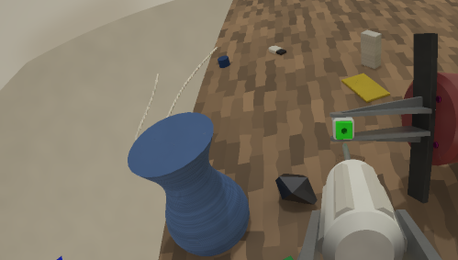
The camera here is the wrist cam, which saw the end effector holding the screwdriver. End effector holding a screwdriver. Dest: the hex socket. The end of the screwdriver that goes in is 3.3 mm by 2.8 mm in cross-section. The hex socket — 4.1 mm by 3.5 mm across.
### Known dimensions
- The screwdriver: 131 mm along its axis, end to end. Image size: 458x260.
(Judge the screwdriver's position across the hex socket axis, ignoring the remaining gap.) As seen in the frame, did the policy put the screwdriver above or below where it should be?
Below
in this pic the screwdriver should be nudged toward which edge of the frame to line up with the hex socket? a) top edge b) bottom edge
a
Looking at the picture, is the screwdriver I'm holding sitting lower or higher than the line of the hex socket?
lower
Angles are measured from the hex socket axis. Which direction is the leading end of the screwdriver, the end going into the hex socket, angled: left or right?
right
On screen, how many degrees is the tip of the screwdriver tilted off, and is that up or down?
3°, down
